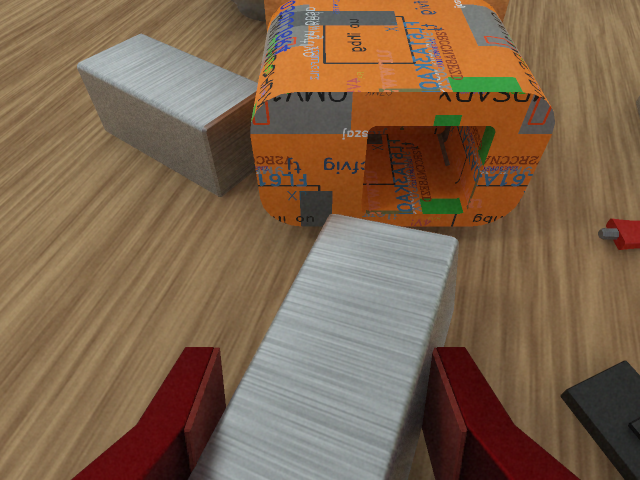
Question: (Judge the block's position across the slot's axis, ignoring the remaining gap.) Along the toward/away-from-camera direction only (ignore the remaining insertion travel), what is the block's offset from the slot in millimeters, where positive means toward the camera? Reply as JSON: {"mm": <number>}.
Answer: {"mm": -4.9}

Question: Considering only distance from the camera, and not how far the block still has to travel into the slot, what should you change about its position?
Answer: Move it closer to the camera

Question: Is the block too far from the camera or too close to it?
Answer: Too far from the camera, by 4.9 mm.

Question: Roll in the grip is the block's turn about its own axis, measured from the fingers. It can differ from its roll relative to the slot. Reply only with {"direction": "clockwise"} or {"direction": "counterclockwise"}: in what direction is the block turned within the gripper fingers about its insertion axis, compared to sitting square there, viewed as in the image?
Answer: {"direction": "counterclockwise"}

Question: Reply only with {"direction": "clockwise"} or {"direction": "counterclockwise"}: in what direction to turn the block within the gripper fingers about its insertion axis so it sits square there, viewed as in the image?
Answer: {"direction": "clockwise"}

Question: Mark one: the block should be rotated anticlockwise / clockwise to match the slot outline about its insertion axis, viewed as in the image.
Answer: clockwise

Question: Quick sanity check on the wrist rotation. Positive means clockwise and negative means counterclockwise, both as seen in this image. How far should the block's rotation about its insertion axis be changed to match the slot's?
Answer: 10°

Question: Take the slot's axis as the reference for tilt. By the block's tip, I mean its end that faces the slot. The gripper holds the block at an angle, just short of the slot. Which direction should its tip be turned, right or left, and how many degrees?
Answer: Left, 23 degrees

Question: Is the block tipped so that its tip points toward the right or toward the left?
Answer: Its tip points toward the right.

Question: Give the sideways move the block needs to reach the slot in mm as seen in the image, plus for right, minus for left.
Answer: +10.4 mm
